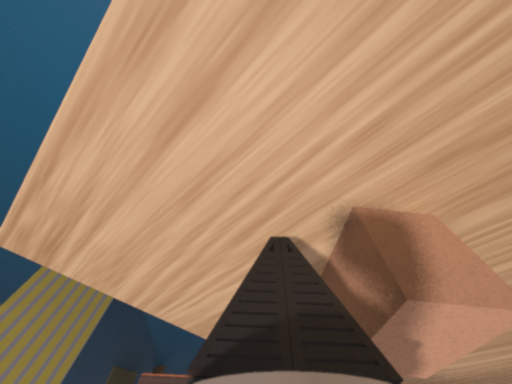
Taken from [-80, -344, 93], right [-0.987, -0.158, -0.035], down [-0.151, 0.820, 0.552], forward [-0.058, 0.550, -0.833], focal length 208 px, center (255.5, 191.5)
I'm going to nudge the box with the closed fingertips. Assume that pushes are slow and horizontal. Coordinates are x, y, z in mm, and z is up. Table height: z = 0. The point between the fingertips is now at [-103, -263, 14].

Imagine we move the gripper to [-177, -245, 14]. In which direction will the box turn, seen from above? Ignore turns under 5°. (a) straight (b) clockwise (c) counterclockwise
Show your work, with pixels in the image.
The push goes from [279, 240] to [393, 277].
In the image, it goes mostly right.
The center of mass is at [388, 290]. Projected to the push's height, it's at [378, 270].
The push's line passes through the center of mass.
Pushing right, through the center of mass, slides it with almost no turn.
Answer: a
